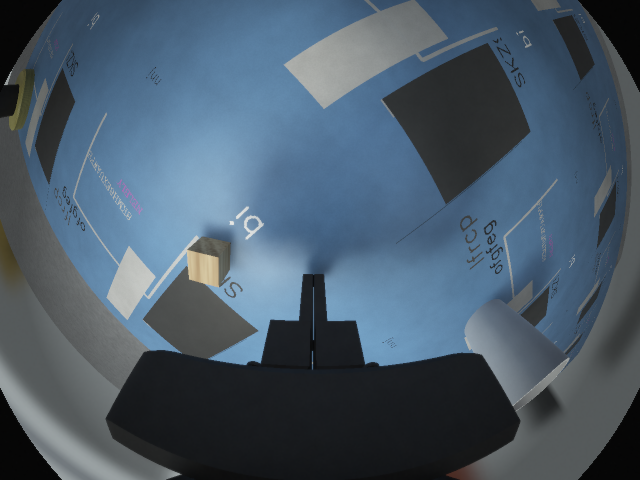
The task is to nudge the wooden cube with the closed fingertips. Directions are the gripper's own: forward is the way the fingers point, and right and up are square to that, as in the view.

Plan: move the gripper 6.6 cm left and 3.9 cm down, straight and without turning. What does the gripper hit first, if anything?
Nothing

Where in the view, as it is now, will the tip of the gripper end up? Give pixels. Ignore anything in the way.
(223, 320)

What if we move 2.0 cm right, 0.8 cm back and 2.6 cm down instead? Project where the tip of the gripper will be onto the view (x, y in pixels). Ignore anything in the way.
(344, 321)

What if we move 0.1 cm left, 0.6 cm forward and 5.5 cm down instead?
(311, 334)

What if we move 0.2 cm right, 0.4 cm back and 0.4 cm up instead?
(316, 279)

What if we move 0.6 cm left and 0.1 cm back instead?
(303, 281)

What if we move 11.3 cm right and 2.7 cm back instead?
(488, 296)

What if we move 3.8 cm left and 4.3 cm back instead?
(232, 328)
